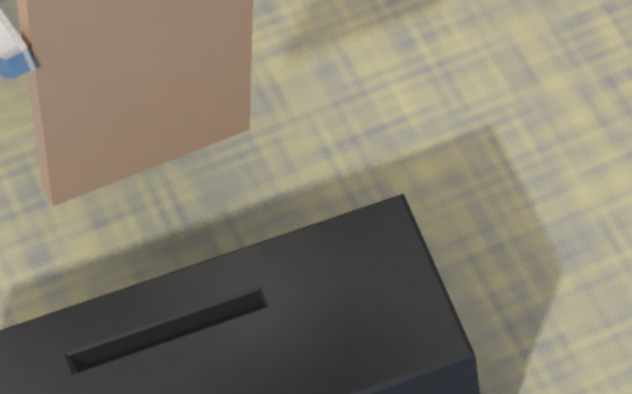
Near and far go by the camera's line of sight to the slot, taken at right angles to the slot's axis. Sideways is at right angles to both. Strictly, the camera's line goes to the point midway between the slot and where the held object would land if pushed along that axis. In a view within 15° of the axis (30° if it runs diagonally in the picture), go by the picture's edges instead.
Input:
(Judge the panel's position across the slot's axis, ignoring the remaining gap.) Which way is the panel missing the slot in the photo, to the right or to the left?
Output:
It's missing it to the right.
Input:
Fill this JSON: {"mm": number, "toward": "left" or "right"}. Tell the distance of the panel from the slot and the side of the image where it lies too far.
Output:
{"mm": 9, "toward": "right"}
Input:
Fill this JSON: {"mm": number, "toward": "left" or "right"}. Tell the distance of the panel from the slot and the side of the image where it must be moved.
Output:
{"mm": 9, "toward": "left"}
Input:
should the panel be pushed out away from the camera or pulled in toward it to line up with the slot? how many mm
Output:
pulled in toward the camera, 9 mm
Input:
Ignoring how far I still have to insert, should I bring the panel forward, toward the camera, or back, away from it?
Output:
I should bring it forward.
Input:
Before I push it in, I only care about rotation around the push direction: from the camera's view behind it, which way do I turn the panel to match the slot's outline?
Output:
Clockwise
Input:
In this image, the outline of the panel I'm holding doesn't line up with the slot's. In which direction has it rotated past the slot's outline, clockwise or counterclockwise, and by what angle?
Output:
Counterclockwise, 12.1°.
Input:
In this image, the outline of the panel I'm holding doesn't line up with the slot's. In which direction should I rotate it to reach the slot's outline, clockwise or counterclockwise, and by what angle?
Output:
Clockwise, 12.1°.
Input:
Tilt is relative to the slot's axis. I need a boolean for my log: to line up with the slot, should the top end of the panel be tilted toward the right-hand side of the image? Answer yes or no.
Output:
no
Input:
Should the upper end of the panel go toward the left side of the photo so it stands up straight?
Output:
Yes
